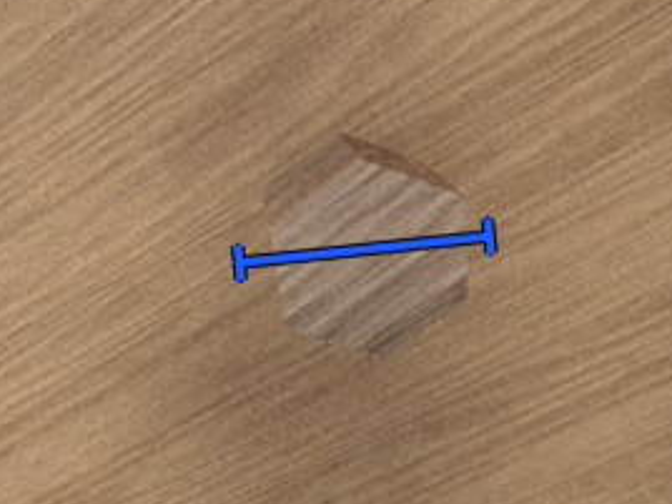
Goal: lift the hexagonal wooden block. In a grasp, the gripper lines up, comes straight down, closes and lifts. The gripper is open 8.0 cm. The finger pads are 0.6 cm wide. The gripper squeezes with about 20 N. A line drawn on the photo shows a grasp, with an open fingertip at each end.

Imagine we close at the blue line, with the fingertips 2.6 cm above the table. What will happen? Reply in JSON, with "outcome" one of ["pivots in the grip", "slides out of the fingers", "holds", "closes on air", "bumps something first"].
{"outcome": "holds"}
